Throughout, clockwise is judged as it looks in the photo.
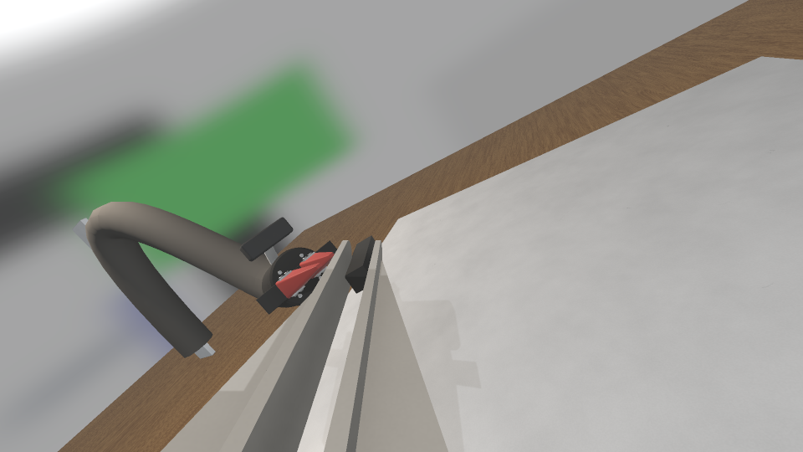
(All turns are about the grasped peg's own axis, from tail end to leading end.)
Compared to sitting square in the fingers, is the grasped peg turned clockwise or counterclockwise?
Counterclockwise
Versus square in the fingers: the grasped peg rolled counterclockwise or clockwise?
Counterclockwise
